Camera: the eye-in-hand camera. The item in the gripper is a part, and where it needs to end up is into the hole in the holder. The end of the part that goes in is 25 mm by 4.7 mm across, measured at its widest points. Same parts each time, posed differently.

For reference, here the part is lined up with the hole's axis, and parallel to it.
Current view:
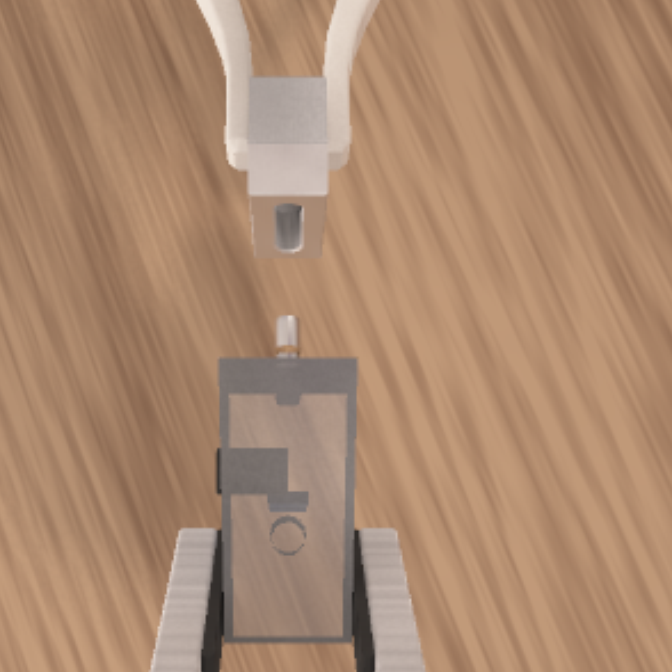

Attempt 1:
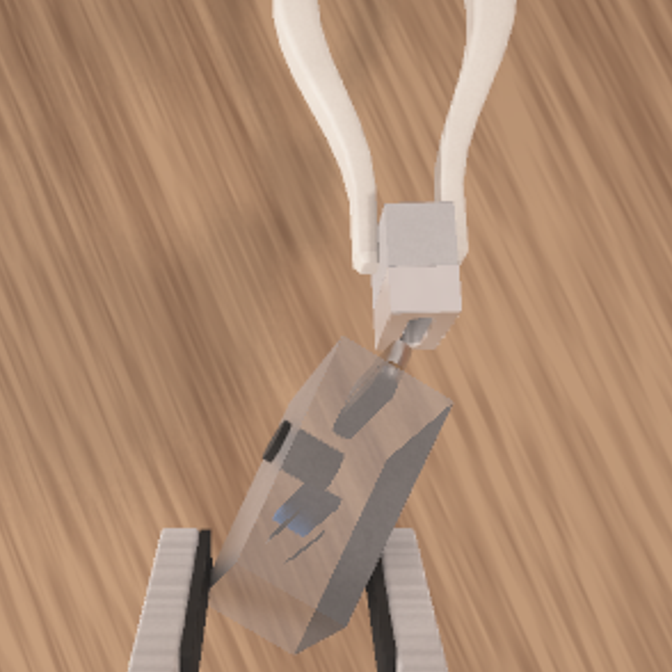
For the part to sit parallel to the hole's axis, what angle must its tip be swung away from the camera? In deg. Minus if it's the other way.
-26
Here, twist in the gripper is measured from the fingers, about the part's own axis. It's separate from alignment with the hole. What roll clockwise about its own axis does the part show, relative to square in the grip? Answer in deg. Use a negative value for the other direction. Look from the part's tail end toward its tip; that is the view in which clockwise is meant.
+20
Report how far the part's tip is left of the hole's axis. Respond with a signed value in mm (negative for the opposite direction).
+7.5
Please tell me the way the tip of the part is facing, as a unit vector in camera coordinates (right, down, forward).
[0.41, -0.73, 0.54]

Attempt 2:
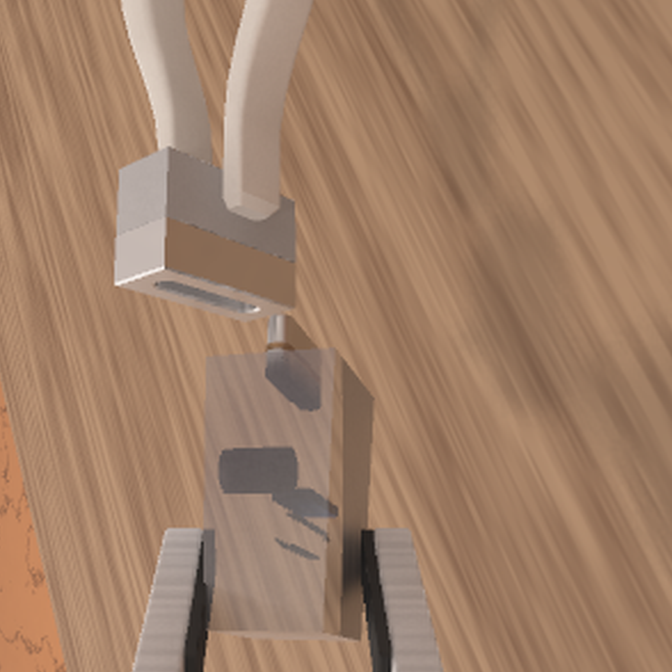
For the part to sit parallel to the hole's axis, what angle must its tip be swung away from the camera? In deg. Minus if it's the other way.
-5
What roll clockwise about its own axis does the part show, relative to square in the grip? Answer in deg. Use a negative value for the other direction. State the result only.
-17
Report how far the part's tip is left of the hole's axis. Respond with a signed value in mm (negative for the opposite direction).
-17.3
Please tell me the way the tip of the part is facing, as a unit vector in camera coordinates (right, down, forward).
[0.03, -0.94, 0.35]

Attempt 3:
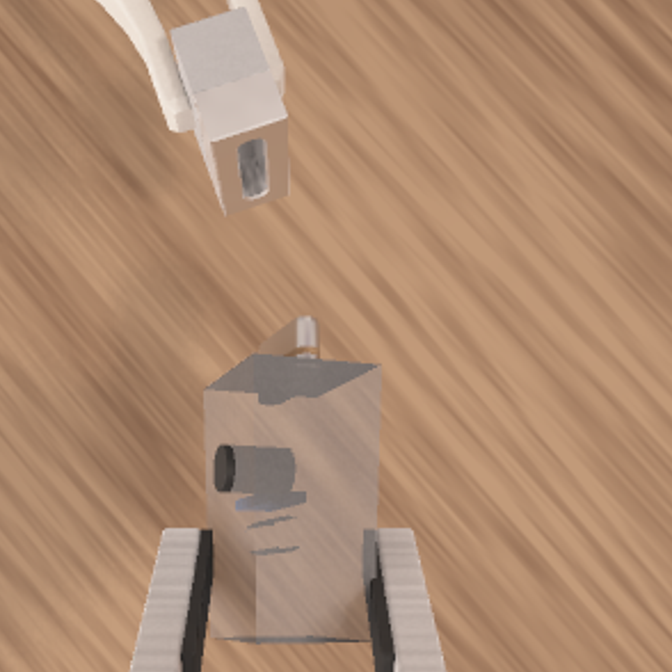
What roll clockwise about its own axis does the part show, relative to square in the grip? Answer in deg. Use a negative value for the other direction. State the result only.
+20
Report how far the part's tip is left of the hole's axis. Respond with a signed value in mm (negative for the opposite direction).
+4.8
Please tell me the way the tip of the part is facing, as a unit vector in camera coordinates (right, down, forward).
[0.00, -0.96, 0.26]

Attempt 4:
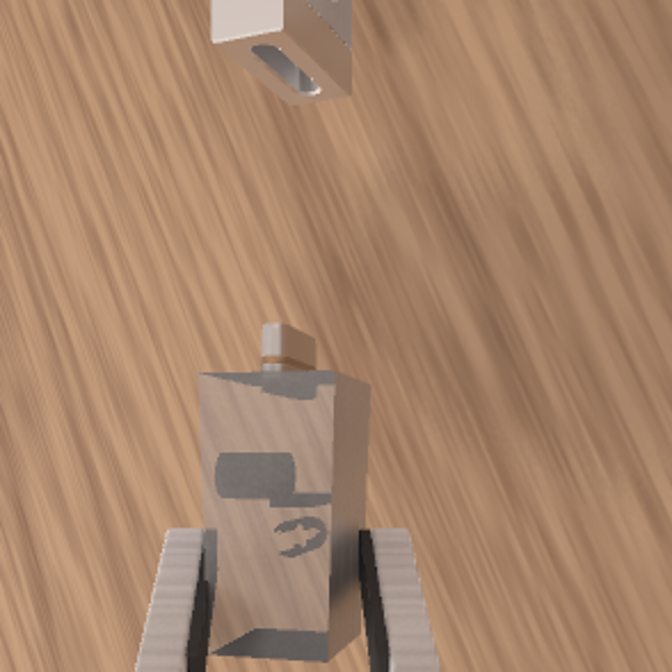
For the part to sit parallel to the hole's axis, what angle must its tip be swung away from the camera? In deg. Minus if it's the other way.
0
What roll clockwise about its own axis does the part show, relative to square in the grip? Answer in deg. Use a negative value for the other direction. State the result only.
-16
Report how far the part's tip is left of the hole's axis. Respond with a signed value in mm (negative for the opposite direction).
-1.1
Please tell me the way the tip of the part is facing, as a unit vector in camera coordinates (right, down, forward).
[0.01, -0.99, 0.13]

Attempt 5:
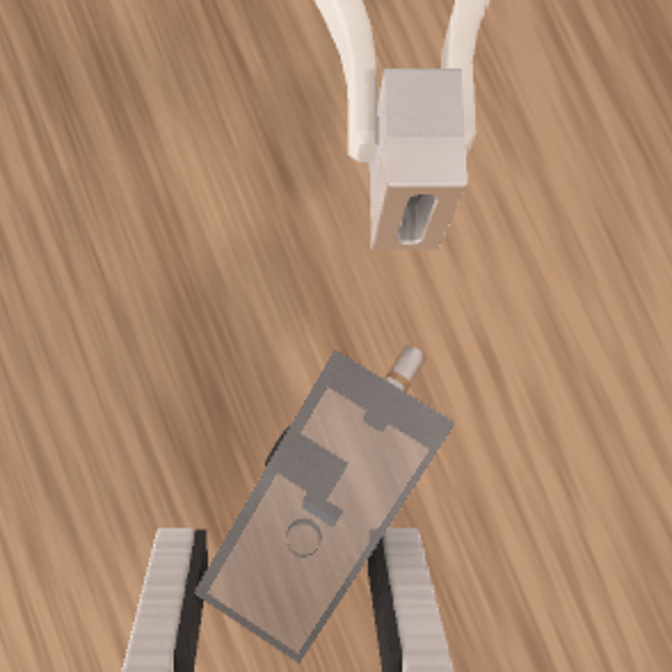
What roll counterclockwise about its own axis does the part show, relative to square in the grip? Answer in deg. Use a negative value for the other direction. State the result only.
0
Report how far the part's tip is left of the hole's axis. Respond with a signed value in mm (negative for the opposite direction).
+2.1
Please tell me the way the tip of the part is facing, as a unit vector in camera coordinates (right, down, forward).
[0.53, -0.82, 0.22]

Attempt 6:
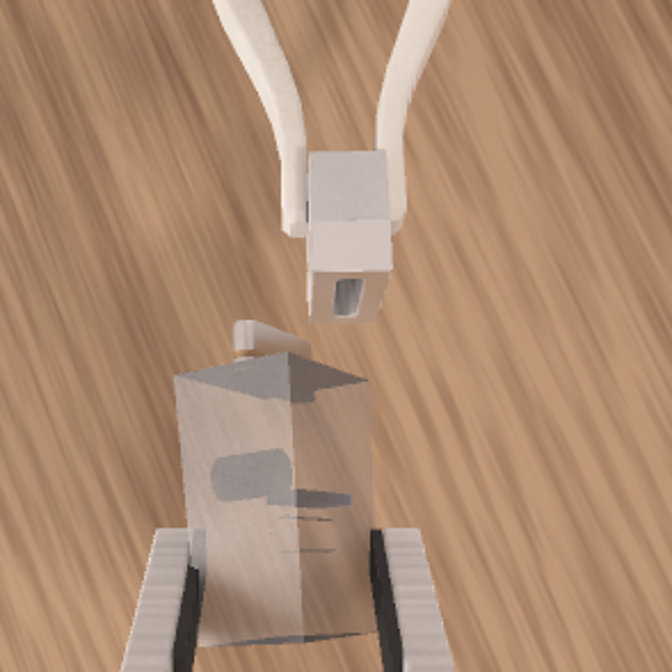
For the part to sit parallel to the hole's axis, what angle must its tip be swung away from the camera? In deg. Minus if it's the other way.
0
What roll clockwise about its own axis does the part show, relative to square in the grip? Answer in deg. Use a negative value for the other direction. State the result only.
-31
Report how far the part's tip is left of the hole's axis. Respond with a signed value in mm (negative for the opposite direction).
+14.7
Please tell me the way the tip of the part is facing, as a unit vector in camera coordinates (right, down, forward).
[-0.06, -0.96, 0.26]

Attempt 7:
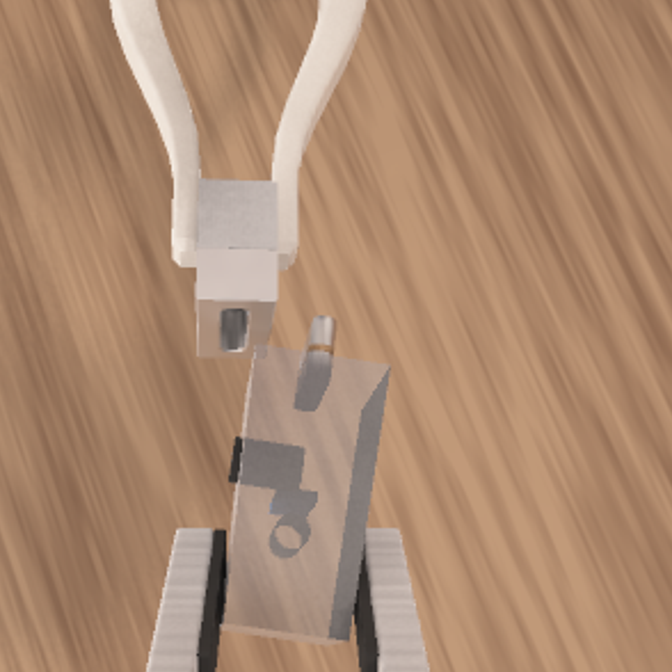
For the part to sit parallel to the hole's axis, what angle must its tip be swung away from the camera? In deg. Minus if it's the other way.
-1
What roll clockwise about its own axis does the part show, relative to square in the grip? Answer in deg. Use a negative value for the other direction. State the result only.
+6
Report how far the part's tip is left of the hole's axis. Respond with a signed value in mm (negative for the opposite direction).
-16.6
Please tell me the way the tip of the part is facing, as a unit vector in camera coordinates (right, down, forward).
[0.13, -0.93, 0.34]
